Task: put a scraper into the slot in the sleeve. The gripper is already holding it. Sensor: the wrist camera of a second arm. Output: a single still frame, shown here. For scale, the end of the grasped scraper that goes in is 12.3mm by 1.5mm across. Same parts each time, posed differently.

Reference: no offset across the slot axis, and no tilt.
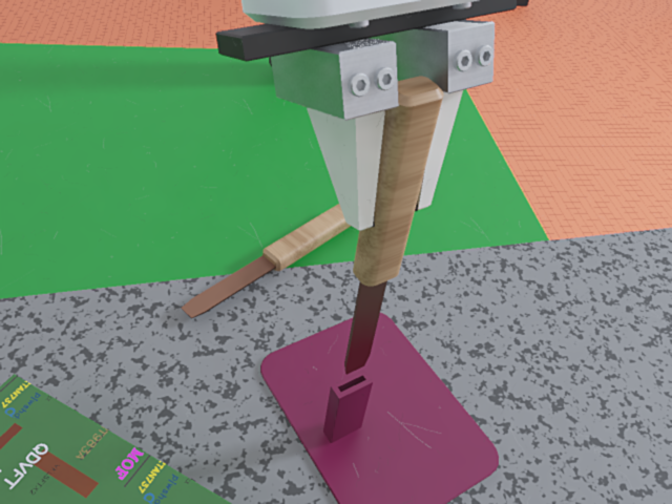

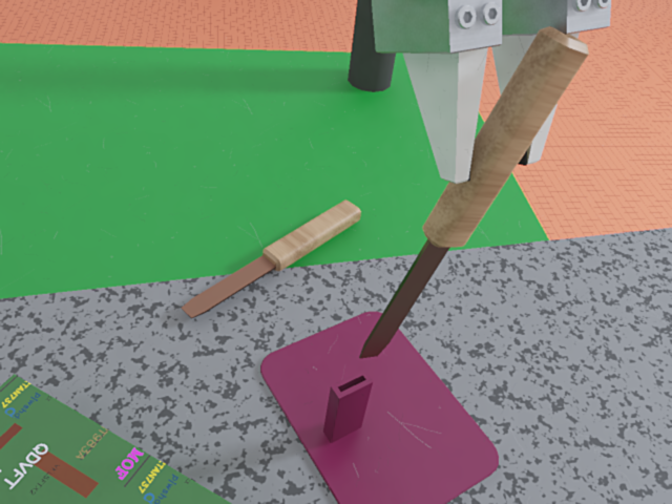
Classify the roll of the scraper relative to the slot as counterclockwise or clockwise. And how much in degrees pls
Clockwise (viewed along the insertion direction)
4 degrees clockwise
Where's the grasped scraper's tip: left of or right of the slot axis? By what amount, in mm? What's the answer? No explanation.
4 mm right

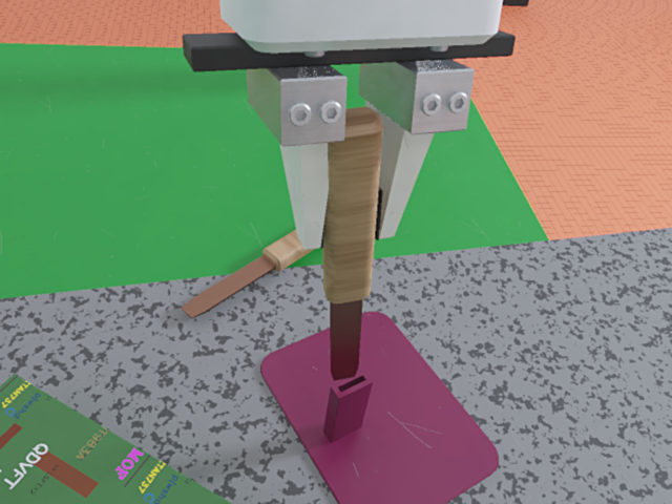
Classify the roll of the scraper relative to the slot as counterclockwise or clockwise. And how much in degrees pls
19 degrees clockwise
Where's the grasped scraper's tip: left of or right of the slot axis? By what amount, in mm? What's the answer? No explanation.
4 mm left
